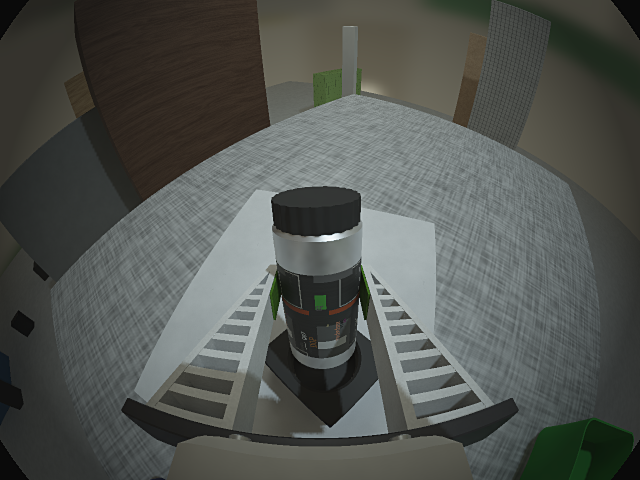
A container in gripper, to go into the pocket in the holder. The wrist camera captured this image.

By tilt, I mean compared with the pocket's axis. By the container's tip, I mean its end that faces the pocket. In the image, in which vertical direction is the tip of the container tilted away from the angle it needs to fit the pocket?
Down
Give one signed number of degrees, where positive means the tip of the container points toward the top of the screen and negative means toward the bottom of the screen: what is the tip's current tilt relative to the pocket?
-25
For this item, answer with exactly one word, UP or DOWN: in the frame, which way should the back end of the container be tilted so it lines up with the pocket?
DOWN
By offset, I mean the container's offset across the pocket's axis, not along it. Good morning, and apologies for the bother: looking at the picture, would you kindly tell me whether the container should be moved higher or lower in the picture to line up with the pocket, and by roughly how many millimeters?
Lower, by 4.5 mm
